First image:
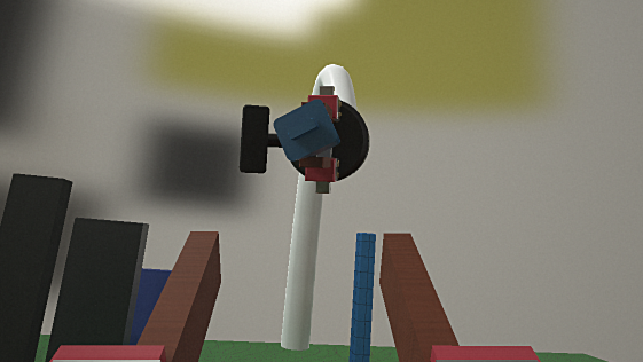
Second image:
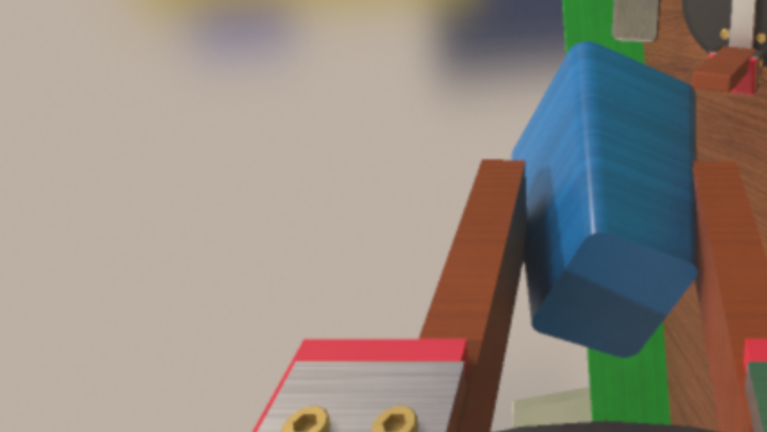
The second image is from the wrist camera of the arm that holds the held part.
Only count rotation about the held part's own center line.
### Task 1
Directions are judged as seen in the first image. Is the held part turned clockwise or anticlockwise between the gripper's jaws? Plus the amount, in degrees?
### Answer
Anticlockwise, 27°
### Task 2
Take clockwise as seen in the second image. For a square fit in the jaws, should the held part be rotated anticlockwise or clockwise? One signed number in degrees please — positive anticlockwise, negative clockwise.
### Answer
27
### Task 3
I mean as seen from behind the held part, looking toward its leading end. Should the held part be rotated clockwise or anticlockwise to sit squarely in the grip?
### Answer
Anticlockwise
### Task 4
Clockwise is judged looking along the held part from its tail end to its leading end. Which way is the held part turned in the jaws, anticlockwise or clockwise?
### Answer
Clockwise
